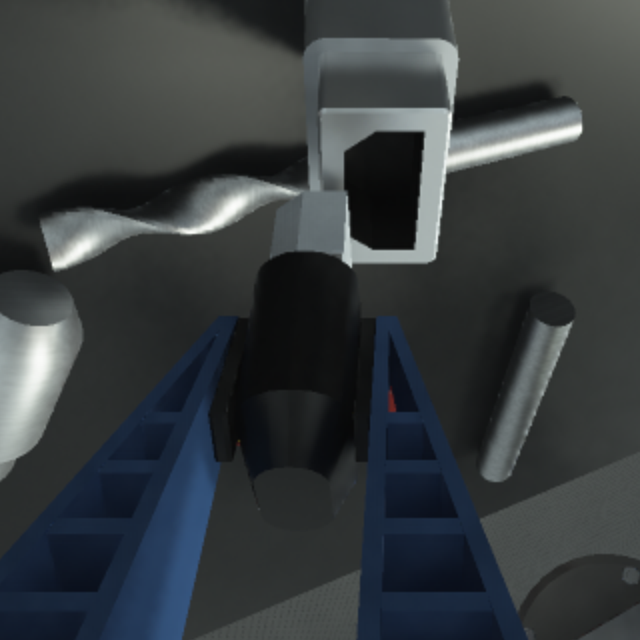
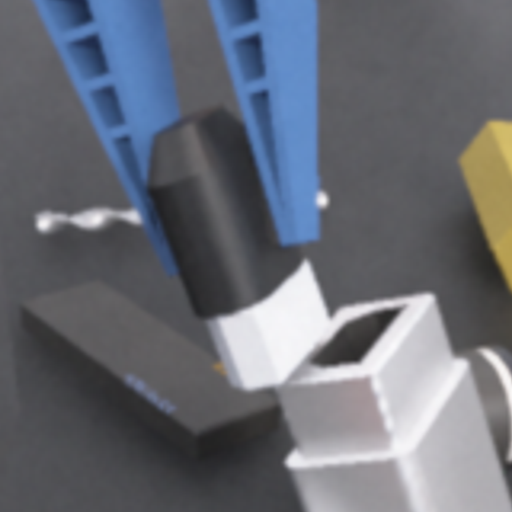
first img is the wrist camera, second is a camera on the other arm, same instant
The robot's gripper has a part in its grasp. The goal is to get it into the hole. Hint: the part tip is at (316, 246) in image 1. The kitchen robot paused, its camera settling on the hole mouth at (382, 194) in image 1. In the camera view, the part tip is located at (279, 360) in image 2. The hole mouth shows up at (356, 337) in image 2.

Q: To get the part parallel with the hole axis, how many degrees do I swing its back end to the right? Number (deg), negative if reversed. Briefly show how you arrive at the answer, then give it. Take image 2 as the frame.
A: Tip at (279, 360)
30 mm back along its center line: (206, 166)
If it were straight, that would be at (211, 166)
The difference has a component of 5.5 px to the left
At about 7.19 px/mm, that's 5.5 / 7.19 = 0.8 mm
Its back end leans asin(0.8 / 30) = 2° that way, so its tip points to the right
So: 2

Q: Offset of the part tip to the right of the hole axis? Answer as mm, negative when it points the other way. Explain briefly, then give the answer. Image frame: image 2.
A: Tip at (279, 360), hole at (356, 337)
Gap along the axis ≈ 1.4 mm
Pushed straight in, it lands at (282, 369)
Its miss has a component of 80.3 px to the left
Scale that way ≈ 6.88 px/mm
Offset = 80.3 / 6.88 = 11.7 mm
So: -11.7

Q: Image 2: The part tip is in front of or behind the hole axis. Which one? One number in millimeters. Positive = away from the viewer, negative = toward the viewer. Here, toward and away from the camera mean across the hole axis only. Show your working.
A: Image 2: tip at (279, 360), hole at (356, 337)
Image 1: tip at (316, 246), hole at (382, 194)
Let g be the gap along the axis, d the offset away from image 2's camera, and s the offset to the right in image 2
s ≈ -11.7 mm
In image 2 it looks 0.2 mm out along the axis: 0.95 g + 0.32 d + 0.01 s = 0.2
In image 1 it looks 6.6 mm out along the axis: 0.69 g - 0.66 d - 0.31 s = 6.6
Solving: g = 1.4 mm, d = -3.1 mm
So: -3.1

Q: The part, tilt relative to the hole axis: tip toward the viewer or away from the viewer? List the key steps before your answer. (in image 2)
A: If it were straight, the part would be seen about 71° from end-on
It's seen about 74° from end-on
Its back end leans 74 - 71 = 3° away from the viewer, so its tip points toward the viewer
So: toward

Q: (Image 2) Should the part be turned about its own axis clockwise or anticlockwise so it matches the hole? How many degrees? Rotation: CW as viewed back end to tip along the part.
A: clockwise, 3°

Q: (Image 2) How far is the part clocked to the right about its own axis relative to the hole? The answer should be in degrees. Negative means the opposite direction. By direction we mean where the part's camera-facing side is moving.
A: 3

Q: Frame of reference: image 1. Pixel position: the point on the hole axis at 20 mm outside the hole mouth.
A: (388, 315)

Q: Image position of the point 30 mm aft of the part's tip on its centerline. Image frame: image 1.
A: (299, 441)

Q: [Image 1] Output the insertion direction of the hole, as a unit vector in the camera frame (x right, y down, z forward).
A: [-0.05, -0.73, 0.69]

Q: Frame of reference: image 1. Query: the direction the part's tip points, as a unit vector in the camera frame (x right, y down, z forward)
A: [-0.01, -0.71, 0.71]

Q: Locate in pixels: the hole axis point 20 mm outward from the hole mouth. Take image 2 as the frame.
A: (314, 210)

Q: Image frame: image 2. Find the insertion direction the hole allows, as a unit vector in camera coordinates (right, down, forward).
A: [0.32, 0.91, 0.27]

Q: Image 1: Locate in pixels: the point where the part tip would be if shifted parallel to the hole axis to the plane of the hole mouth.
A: (317, 239)

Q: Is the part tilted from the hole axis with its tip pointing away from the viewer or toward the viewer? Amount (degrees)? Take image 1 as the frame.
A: away, 1°

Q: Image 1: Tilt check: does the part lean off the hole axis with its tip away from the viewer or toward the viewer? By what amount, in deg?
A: away, 1°
